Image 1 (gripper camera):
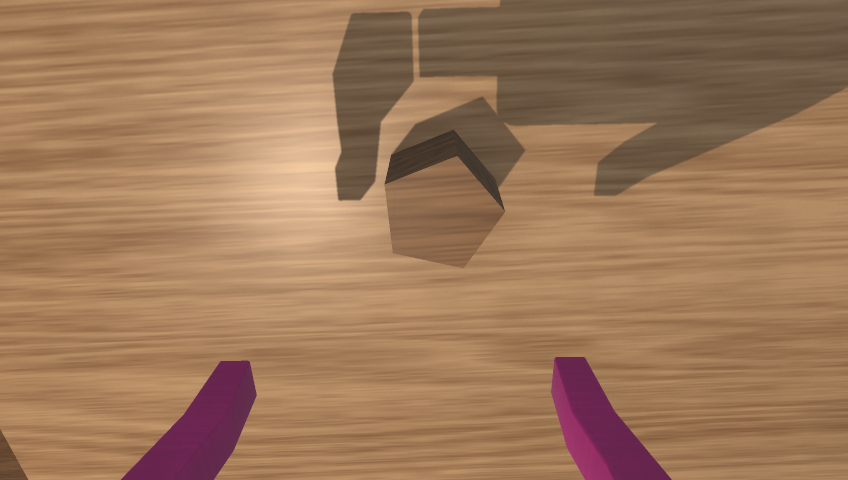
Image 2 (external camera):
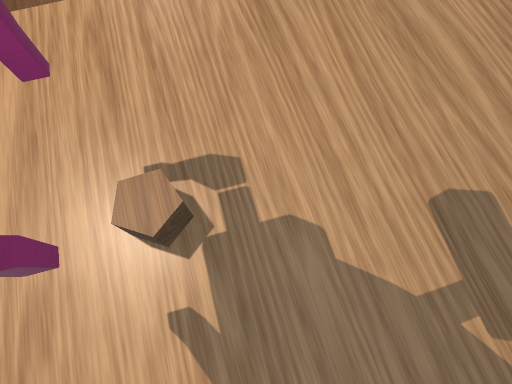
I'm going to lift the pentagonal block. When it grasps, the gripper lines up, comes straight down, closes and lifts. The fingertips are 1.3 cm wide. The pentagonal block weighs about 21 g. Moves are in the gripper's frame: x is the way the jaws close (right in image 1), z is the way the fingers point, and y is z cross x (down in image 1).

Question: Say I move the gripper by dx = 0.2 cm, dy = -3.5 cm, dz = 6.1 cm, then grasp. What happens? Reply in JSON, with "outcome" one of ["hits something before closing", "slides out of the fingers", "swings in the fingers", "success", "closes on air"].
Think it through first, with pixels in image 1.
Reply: Open fingertips: [294, 181] and [531, 177]
Their height above the table: 1.9 cm
Way in: clear.
The fingers overlap it by 1.3 cm from their tips.
Width at the pads: 3.4 cm
Once gripped, the pads press on it about 20° from head-on.
Weight: about 21 g
Center of mass: [439, 198], 0.9 cm horizontally from the middle of where it's gripped
The pads can hold that.
Answer: {"outcome": "success"}

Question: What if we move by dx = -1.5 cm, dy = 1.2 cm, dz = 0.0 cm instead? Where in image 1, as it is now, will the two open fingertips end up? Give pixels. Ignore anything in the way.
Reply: [207, 411] and [495, 408]

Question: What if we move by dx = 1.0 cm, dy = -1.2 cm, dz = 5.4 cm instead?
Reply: [320, 250] and [553, 246]
